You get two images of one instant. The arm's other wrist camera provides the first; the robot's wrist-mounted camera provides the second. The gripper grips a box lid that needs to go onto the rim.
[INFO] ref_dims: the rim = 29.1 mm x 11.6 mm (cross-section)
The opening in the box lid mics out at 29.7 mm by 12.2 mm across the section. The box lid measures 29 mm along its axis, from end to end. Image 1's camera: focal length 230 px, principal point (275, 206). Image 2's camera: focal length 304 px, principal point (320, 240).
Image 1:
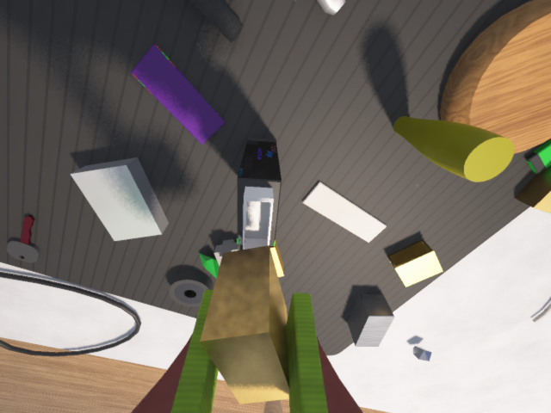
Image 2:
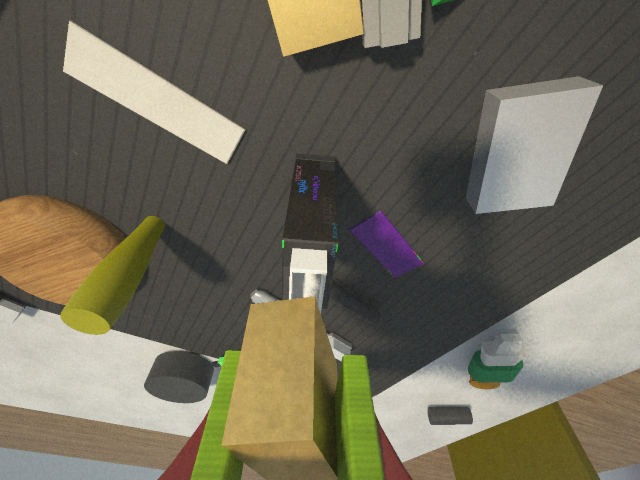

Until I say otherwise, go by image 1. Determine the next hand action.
Turn the box lid 15.9° clockwise, as seen from its back end. Move the box lid 0.13 cm left and 0.95 cm closer to the camera. Then push it straight on.
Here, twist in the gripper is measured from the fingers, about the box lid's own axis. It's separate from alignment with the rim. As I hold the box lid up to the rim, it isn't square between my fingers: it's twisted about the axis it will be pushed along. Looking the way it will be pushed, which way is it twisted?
Counterclockwise
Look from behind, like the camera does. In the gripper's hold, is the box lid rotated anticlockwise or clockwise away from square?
It's rotated anticlockwise by 15.5 degrees.
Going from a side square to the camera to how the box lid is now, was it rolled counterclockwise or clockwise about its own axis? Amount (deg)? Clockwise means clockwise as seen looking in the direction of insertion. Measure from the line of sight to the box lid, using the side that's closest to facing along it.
Counterclockwise, 15.7°
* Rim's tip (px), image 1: (256, 228)
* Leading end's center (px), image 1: (257, 282)
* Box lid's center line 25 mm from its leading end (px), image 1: (253, 355)
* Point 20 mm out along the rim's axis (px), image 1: (254, 262)
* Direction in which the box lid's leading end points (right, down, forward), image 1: [-0.02, -0.50, 0.86]
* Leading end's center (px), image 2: (298, 336)
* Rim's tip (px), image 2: (305, 298)
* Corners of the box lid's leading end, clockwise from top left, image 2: (250, 303), (314, 295), (336, 363), (286, 367)
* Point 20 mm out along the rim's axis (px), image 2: (302, 352)
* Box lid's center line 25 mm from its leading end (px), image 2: (292, 443)
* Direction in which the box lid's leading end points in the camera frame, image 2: [0.00, -0.66, 0.75]
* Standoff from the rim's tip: 2.06 cm
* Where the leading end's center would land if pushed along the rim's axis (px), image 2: (303, 280)
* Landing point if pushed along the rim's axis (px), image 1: (259, 245)
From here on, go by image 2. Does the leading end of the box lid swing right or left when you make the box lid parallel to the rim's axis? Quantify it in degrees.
Right, 1.0°
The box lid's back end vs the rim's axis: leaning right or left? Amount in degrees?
Right, 1.0°
